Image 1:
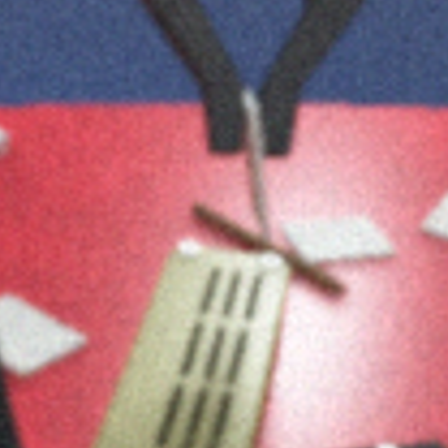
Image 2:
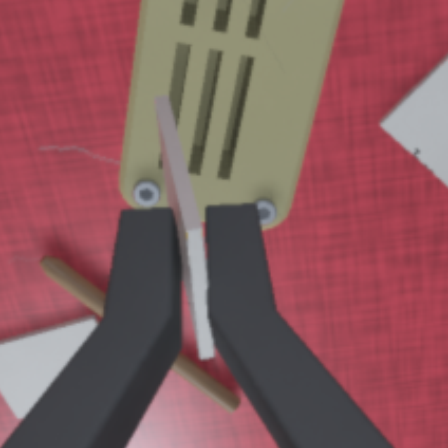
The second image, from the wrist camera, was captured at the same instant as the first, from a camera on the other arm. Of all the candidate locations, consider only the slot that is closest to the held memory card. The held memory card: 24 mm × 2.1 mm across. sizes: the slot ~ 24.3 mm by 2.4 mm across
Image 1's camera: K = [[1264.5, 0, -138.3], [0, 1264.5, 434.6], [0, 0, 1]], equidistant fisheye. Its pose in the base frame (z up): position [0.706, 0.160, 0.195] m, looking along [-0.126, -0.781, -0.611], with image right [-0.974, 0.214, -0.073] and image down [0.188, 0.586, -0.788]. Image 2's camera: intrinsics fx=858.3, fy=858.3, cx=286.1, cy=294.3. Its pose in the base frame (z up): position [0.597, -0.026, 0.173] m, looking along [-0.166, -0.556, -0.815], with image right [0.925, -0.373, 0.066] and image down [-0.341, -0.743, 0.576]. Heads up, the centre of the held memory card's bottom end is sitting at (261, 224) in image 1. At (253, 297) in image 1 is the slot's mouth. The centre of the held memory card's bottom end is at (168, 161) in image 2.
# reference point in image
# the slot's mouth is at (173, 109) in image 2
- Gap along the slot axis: 20.9 mm
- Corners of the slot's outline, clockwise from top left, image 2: (176, 42), (191, 44), (170, 170), (157, 168)
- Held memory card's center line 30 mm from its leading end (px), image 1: (248, 105)
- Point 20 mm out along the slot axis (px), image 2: (168, 159)
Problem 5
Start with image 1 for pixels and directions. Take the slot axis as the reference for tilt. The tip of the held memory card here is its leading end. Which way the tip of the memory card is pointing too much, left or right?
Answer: It points too much to the right.
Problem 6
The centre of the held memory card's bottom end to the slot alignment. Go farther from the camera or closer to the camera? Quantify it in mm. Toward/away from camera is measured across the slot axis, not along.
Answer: Farther, 0.1 mm
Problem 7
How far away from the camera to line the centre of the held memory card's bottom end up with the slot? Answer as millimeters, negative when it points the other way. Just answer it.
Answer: 0.1
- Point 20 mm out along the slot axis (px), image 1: (261, 227)
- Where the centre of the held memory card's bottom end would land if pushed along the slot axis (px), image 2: (174, 108)
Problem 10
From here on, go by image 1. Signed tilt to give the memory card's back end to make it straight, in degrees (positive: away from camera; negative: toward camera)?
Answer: -8°
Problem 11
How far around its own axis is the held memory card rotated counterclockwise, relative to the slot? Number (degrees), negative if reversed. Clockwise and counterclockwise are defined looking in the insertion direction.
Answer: 14
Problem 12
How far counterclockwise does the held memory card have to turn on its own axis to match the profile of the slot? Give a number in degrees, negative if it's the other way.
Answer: -14
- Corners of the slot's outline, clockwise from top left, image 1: (254, 272), (263, 274), (251, 322), (242, 321)
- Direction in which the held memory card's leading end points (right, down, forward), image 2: [-0.23, -0.68, 0.69]
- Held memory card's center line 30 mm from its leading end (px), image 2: (199, 289)
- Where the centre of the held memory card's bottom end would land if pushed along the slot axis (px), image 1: (253, 297)
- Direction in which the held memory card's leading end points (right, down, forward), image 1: [0.21, 0.87, 0.44]
